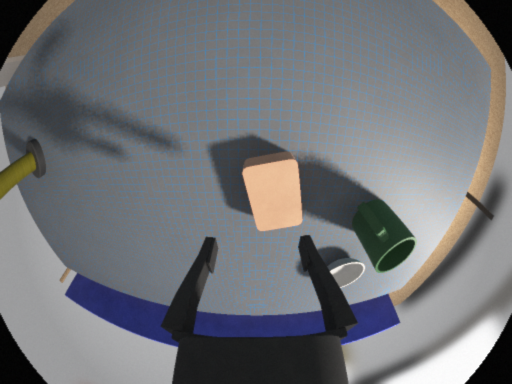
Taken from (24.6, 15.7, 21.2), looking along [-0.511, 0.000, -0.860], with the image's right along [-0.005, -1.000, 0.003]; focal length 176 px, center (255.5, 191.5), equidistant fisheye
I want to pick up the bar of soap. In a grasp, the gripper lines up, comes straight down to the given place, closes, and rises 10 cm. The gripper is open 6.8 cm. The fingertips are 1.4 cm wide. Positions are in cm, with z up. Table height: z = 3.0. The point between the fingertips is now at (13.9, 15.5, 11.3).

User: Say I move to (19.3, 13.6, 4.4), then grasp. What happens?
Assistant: A finger catches its edge, and pushes it aside.

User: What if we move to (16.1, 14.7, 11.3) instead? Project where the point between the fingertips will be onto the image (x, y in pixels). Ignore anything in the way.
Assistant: (268, 222)

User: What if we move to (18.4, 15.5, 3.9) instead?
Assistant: (257, 157)

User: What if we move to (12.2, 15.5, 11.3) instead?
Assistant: (258, 255)

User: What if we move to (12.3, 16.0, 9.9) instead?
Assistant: (252, 243)

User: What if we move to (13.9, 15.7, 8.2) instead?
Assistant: (255, 218)

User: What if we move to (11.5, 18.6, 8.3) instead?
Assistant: (228, 237)

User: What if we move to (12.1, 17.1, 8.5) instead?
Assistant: (242, 235)

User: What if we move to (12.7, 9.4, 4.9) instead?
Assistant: (309, 207)
